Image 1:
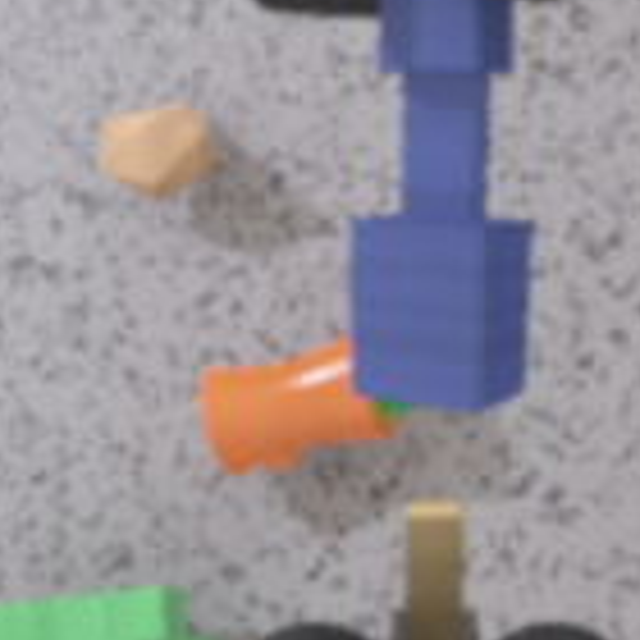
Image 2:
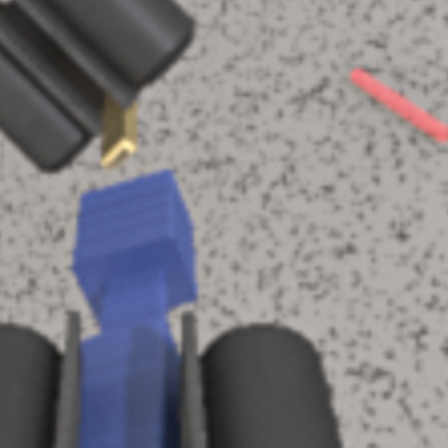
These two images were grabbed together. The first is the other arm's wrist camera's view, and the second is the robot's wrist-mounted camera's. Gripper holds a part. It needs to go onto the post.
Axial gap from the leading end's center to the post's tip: 9.1 mm
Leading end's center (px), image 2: (136, 210)
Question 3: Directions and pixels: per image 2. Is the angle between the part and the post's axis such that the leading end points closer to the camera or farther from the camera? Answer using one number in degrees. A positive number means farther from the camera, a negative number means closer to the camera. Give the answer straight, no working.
-1
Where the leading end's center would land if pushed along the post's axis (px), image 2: (137, 175)
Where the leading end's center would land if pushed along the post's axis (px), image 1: (438, 488)
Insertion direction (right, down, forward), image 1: [0.00, 0.98, 0.20]
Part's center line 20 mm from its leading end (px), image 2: (134, 304)
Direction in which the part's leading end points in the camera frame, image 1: [-0.02, 0.98, 0.20]
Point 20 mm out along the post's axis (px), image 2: (115, 237)
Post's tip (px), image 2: (118, 157)
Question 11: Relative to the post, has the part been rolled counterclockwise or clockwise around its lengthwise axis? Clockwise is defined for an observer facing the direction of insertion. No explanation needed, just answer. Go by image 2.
Clockwise
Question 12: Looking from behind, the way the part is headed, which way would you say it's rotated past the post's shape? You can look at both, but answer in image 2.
Clockwise.
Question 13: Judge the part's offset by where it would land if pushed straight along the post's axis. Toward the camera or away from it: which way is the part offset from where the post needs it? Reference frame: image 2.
Away
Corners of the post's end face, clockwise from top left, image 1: (411, 500), (457, 500), (457, 504), (411, 504)
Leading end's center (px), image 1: (438, 394)
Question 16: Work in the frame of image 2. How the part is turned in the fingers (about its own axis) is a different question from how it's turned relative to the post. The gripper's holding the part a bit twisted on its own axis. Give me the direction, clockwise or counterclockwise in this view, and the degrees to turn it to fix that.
Clockwise, 20°
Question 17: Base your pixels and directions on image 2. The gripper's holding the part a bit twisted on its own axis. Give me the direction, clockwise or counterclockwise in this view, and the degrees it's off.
Counterclockwise, 20°
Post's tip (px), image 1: (434, 502)
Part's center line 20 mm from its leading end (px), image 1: (444, 173)
